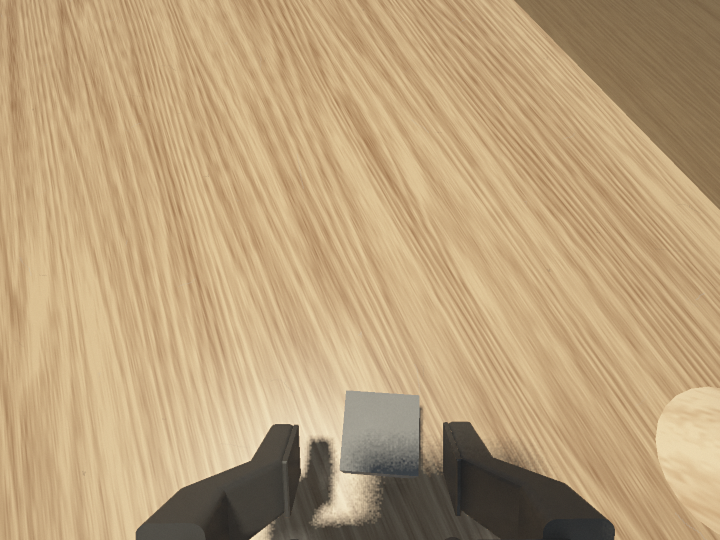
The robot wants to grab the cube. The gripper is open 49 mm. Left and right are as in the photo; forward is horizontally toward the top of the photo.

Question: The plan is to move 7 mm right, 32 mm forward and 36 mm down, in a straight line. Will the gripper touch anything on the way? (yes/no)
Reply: no

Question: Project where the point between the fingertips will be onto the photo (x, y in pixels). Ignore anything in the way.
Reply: (387, 377)
